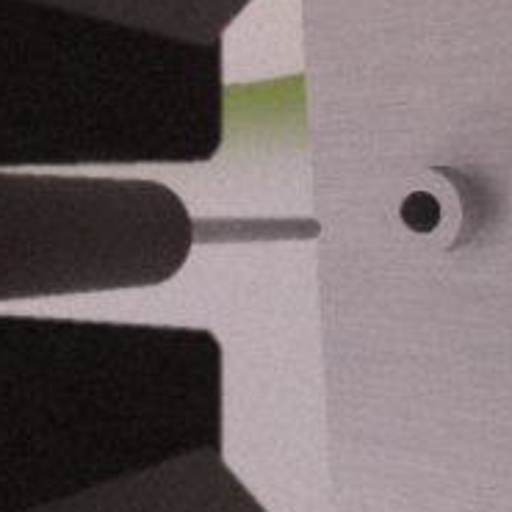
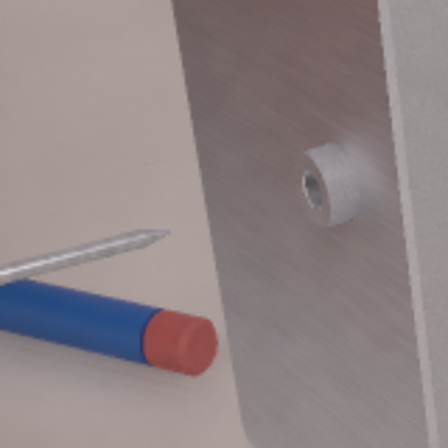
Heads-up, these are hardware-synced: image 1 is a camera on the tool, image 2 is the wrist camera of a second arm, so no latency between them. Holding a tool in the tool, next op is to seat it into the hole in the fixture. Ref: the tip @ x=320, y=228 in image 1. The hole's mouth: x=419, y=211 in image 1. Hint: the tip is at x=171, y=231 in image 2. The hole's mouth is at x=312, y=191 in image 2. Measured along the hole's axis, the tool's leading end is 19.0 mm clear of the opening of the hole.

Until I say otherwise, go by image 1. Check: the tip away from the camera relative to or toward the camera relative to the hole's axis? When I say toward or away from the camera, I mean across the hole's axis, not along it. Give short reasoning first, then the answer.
Image 1: tip at x=320, y=228, hole at x=419, y=211
Image 2: tip at x=171, y=231, hole at x=312, y=191
Let g be the gap along the axis, d the offset away from image 1's camera, and s the offset downward in image 1
s ≈ 0.6 mm
In image 1 it looks 9.3 mm out along the axis: 0.54 g + 0.84 d = 9.3
In image 2 it looks 18.1 mm out along the axis: 0.93 g - 0.35 d - 0.12 s = 18.1
Solving: g = 19.1 mm, d = -1.2 mm
So: Toward
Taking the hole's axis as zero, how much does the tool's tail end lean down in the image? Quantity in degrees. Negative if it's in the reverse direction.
-2
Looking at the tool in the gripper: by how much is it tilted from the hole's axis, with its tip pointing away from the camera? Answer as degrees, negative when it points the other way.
+19
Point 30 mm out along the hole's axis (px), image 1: x=237, y=231
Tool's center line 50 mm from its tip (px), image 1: x=73, y=234
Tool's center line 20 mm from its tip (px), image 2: x=16, y=271
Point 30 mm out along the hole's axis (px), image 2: x=95, y=264
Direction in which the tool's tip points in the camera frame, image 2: [0.97, -0.24, -0.07]
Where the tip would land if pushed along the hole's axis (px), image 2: x=307, y=184
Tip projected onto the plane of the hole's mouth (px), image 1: x=430, y=215
